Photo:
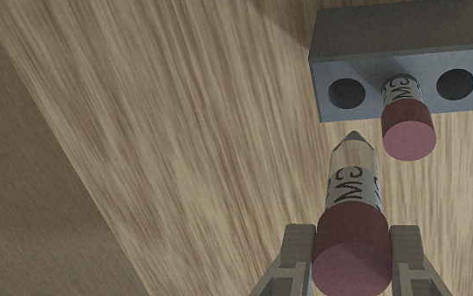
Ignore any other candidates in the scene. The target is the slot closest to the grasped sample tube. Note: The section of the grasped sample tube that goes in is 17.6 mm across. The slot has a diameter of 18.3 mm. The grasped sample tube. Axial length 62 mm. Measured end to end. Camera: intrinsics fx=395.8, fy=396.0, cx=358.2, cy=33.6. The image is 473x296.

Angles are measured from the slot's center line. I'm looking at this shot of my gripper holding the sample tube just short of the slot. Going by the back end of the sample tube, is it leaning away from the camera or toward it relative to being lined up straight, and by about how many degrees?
Toward the camera, 8°

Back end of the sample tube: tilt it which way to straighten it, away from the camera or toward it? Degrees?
Away from the camera, 8°

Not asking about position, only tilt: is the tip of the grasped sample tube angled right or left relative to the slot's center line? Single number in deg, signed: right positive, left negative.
1

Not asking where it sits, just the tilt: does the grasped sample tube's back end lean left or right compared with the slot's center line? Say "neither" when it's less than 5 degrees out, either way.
neither

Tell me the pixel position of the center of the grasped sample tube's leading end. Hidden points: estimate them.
(354, 135)

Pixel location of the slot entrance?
(346, 94)

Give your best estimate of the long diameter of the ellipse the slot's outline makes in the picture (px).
38 px

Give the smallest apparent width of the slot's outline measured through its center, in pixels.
31 px

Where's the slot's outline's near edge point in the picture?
(346, 78)

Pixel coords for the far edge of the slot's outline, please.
(346, 109)

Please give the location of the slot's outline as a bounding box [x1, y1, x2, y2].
[327, 78, 365, 109]

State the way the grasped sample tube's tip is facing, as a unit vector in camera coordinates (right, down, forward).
[0.00, -0.34, 0.94]

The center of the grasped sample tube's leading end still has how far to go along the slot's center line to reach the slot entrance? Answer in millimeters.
29.4 mm
